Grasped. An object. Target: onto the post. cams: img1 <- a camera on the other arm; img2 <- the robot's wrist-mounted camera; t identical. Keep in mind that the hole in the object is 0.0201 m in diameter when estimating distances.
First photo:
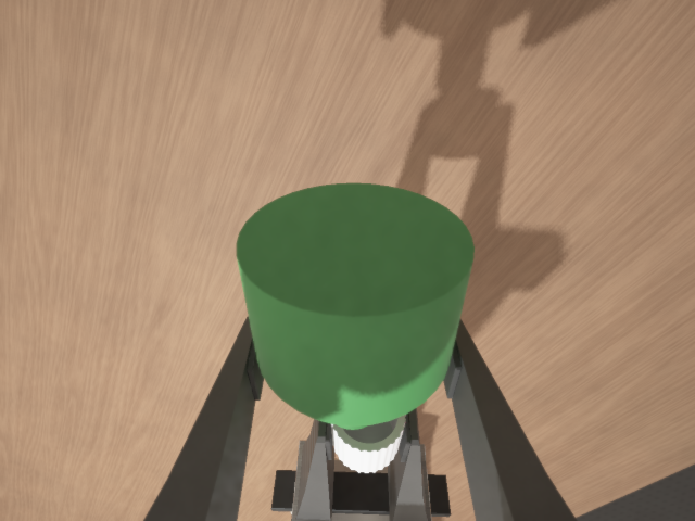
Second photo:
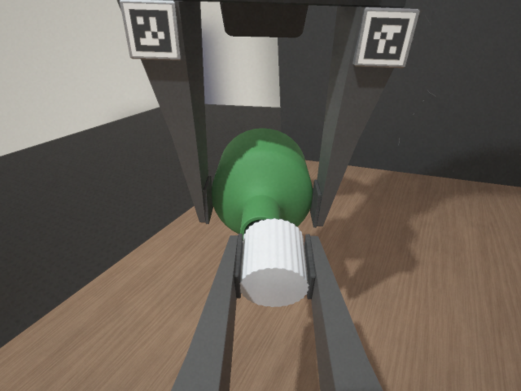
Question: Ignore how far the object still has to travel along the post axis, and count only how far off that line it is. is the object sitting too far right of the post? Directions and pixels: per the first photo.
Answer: yes
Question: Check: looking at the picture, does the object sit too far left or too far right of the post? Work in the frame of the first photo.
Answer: Too far right
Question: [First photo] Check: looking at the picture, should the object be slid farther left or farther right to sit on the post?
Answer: Farther left
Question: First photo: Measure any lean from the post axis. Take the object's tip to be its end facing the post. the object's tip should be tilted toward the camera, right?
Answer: no
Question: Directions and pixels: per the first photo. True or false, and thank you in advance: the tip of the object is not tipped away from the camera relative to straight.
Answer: True
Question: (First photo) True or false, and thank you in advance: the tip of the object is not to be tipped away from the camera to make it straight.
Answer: False
